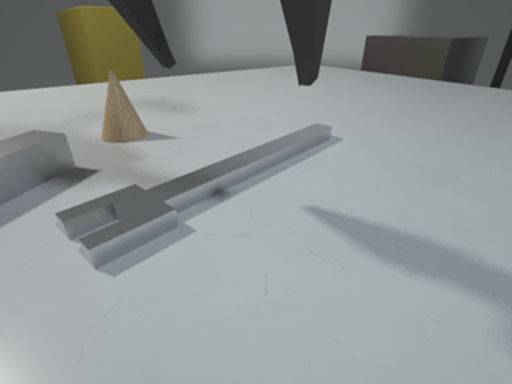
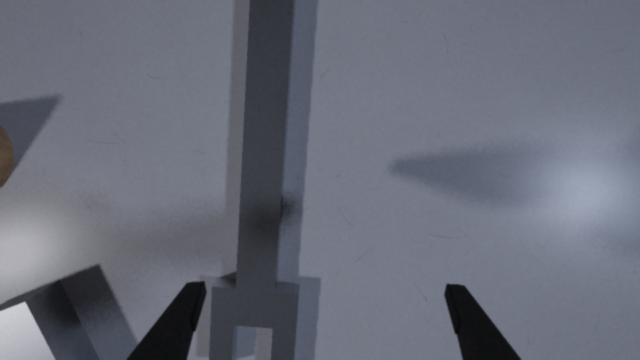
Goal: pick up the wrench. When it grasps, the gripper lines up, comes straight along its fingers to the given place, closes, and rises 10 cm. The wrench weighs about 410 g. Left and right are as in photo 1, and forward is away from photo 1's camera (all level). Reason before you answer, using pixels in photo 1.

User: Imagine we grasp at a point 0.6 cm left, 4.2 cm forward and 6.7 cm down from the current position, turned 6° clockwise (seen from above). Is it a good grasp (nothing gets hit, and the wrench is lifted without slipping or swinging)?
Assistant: Open fingertips: [194, 153] and [269, 187]
Their height above the table: 0.7 cm
Way in: clear.
The fingers overlap it by 0.6 cm from their tips.
Width at the pads: 1.8 cm
Once gripped, the pads press on it head-on.
Weight: about 410 g
Center of mass: [231, 171]
The pads can hold that.
Answer: Yes
